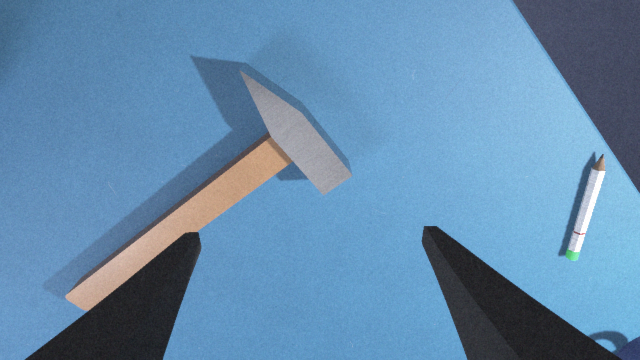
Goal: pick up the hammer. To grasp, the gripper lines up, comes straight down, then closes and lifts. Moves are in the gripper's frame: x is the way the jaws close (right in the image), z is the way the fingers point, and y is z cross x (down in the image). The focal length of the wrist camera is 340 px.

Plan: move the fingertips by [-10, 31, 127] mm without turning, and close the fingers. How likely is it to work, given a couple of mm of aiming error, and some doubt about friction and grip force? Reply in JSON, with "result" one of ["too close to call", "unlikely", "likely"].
{"result": "unlikely"}

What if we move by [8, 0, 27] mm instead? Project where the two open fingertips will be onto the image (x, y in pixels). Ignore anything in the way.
[247, 187] and [420, 183]

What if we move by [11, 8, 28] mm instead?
[259, 207] and [426, 203]

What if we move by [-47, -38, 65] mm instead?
[102, 50] and [257, 48]

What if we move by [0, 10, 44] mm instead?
[236, 189] and [384, 185]

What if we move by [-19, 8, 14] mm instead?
[153, 234] and [343, 229]

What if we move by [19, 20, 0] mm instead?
[280, 295] and [479, 289]

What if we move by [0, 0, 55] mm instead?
[238, 154] and [381, 151]

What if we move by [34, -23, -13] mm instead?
[339, 180] and [628, 174]
